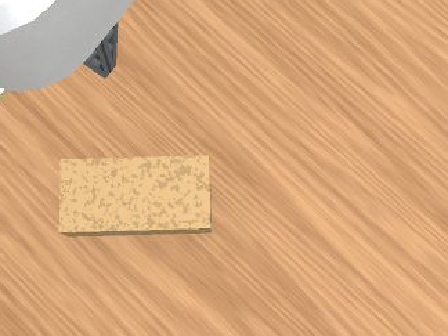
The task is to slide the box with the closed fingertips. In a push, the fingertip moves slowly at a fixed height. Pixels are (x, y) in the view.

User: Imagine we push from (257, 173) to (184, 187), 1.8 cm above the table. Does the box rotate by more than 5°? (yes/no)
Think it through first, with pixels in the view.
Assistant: In the view, it goes mostly left.
The center of mass is at (137, 196).
The push's line passes through the center of mass.
Pushing left, through the center of mass, slides it with almost no turn.
Answer: no
